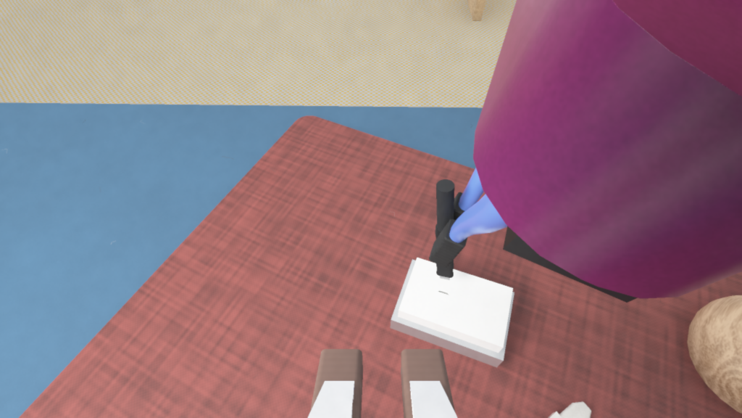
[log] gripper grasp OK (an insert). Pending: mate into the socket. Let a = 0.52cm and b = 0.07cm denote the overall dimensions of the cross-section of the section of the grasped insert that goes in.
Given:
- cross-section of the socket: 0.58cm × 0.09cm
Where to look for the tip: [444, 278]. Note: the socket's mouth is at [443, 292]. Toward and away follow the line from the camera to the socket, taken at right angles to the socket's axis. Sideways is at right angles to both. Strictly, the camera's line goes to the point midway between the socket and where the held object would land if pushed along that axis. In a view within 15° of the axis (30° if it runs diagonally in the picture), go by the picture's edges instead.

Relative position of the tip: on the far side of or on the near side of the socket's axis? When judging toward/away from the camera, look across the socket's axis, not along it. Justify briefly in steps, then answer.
Tip at [444, 278], socket at [443, 292]
Gap along the axis ≈ 10.2 mm
Pushed straight in, it lands at [441, 287]
Its miss has a component of 3.7 px to the far side
Scale that way ≈ 1.76 px/mm
Offset = 3.7 / 1.76 = 2.1 mm
=> far side
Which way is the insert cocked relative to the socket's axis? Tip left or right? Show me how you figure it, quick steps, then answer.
Tip at [444, 278]
50 mm back along its center line: [445, 215]
If it were straight, that would be at [463, 220]
The difference has a component of 19.2 px left
At about 2.62 px/mm, that's 19.2 / 2.62 = 7.3 mm
Its rear end leans asin(7.3 / 50) = 8° that way, so its tip points right
=> right
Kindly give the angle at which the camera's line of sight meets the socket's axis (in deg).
26
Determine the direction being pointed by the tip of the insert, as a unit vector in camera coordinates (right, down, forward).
[0.15, 0.64, 0.75]
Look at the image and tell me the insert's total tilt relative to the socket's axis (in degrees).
8
